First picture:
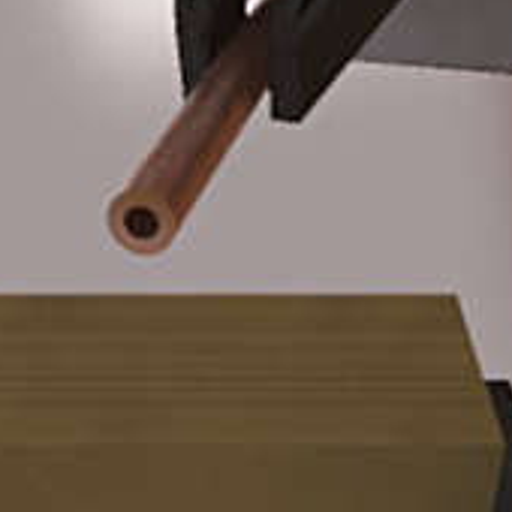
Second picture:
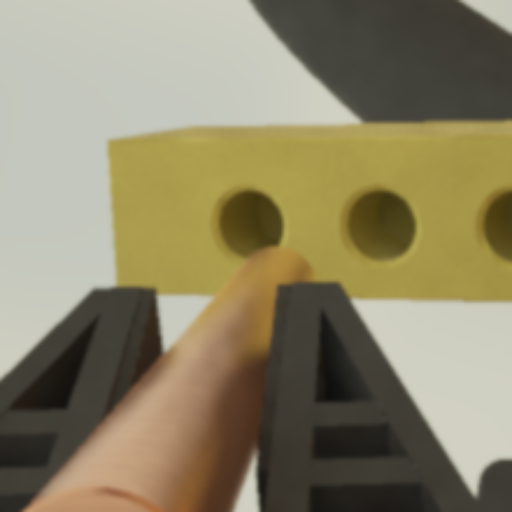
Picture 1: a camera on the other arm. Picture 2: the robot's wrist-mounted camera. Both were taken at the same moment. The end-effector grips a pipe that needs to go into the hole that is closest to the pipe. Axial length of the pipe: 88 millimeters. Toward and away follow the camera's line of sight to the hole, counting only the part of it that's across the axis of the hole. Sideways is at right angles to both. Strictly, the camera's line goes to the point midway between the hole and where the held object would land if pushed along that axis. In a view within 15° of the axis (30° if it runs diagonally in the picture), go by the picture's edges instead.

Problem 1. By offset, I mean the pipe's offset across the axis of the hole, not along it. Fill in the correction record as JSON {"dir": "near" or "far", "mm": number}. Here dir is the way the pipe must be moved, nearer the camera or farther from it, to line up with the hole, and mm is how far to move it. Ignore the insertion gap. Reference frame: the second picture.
{"dir": "near", "mm": 4}

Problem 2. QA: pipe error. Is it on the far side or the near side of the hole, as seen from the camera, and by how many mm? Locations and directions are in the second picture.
Far side, 4 mm

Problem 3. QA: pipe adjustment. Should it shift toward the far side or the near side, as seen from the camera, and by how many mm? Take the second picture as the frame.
Near side, 4 mm

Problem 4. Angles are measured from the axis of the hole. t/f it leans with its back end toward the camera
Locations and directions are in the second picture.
true

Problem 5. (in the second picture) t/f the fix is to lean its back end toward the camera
false

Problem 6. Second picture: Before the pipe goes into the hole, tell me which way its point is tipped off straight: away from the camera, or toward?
Away

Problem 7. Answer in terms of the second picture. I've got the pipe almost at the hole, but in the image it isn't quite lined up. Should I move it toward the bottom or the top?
top

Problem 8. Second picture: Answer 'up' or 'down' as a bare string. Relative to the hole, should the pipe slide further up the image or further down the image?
up

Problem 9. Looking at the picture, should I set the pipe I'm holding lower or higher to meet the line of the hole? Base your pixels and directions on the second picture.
higher
